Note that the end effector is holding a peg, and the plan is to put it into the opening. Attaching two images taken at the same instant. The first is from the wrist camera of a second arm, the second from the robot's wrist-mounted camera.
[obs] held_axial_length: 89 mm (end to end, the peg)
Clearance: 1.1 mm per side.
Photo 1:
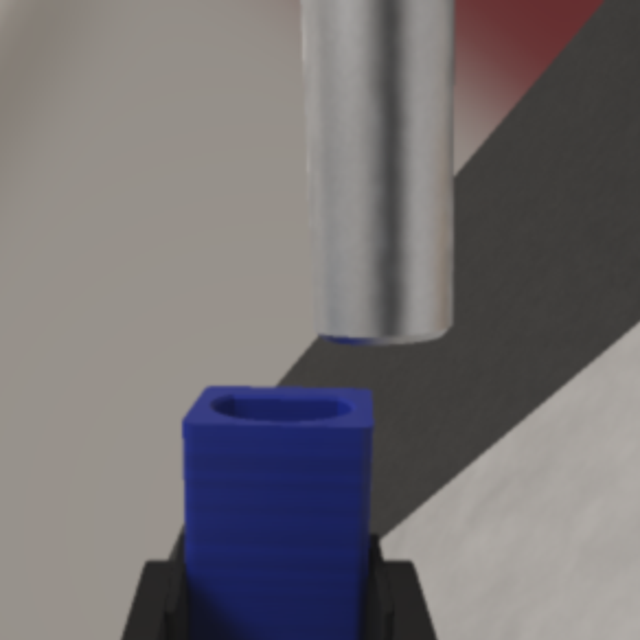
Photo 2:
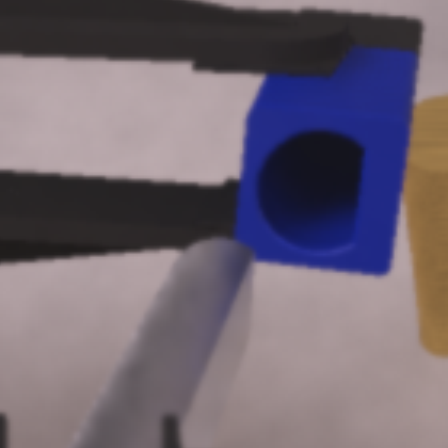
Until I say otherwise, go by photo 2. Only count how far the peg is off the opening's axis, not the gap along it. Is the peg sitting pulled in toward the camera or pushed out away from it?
Pushed out away from the camera, 14 mm.
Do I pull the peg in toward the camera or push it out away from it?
Pull it in toward the camera, 14 mm.
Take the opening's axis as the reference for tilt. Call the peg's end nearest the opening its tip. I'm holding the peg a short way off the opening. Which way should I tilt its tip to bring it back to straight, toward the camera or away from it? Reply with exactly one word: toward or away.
toward
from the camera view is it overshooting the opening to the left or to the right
to the left
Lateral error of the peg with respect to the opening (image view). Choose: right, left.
Left
